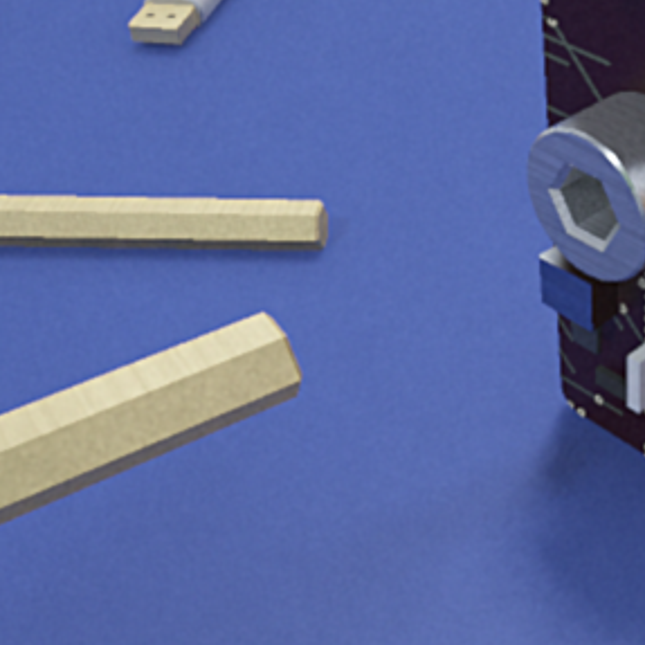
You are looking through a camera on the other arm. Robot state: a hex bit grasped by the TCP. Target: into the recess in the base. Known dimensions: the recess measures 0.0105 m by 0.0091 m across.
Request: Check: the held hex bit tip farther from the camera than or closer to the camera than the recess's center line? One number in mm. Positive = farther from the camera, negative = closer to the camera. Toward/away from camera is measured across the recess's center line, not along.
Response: 0.1
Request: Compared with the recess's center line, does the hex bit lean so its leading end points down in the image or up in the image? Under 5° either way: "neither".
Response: down
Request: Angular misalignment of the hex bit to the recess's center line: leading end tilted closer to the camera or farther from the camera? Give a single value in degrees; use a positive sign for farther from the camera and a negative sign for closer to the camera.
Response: -9
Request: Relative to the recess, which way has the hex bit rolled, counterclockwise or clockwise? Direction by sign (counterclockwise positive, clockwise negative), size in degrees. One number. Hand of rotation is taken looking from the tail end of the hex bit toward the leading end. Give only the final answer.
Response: -1
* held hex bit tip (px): (285, 353)
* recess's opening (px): (583, 207)
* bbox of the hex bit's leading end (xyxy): [269, 318, 302, 387]
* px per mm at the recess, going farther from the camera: 4.6
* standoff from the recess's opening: 43.5 mm
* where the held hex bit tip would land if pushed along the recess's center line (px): (571, 188)
